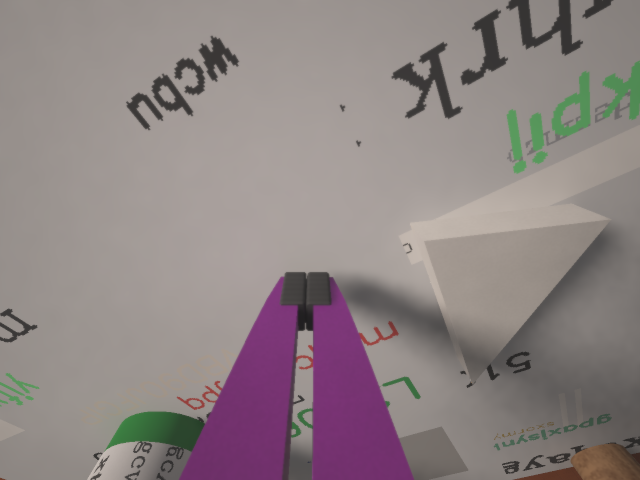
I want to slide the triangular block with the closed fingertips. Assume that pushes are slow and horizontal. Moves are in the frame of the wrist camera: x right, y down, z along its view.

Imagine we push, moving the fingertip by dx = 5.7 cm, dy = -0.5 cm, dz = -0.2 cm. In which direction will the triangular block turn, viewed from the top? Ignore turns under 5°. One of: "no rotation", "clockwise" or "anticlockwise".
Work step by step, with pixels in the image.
The push goes from (307, 285) to (463, 272).
In the image, it goes mostly right.
The center of mass is at (486, 284). Projected to the push's height, it's at (489, 287).
The push's line passes above the center of mass.
Pushing right, above the center of mass, turns it clockwise.
Answer: clockwise
